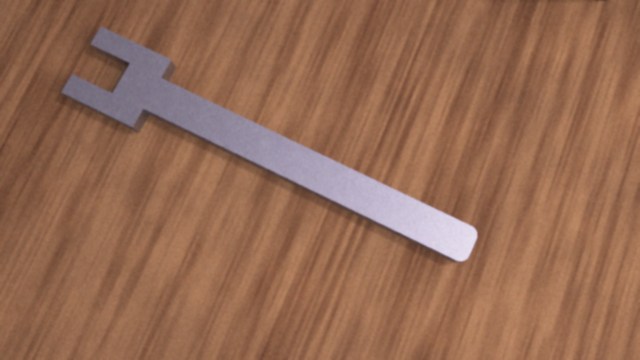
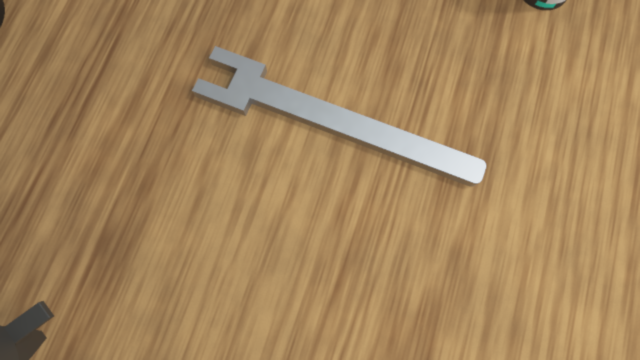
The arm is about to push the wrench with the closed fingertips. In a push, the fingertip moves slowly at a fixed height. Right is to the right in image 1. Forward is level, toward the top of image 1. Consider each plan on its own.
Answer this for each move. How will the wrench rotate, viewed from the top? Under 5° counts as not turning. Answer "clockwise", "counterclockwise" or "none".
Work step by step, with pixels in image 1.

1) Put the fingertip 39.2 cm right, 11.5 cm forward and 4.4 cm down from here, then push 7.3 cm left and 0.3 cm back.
Center of mass: (253, 144)
Path: (522, 239) to (403, 244)
Looking along the push, its line passes 6.7 cm left of the center of mass.
Pushing on the left turns it clockwise.
Answer: clockwise

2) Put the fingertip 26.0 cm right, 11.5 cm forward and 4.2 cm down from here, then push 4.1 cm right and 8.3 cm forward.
Center of mass: (253, 144)
Path: (308, 239) to (372, 110)
Looking along the push, its line passes 5.9 cm right of the center of mass.
Pushing on the right turns it counterclockwise.
Answer: counterclockwise

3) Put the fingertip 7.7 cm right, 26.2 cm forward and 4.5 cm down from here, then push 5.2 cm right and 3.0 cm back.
Center of mass: (253, 144)
Path: (36, 20) to (110, 62)
The line of the push goes through the center of mass.
That leaves almost no lever to turn it.
Answer: none

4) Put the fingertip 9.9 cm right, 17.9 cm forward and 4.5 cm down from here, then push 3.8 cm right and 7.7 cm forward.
Center of mass: (253, 144)
Path: (59, 139) to (125, 27)
Looking along the push, its line passes 11.4 cm left of the center of mass.
Pushing on the left turns it clockwise.
Answer: clockwise

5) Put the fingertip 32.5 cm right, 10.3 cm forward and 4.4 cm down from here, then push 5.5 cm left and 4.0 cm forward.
Center of mass: (253, 144)
Path: (415, 259) to (324, 195)
The line of the push goes through the center of mass.
That leaves almost no lever to turn it.
Answer: none

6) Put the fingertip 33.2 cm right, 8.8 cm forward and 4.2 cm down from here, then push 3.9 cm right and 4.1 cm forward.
Center of mass: (253, 144)
Path: (427, 283) to (487, 216)
Looking along the push, its line passes 13.8 cm right of the center of mass.
Pushing on the right turns it counterclockwise.
Answer: counterclockwise
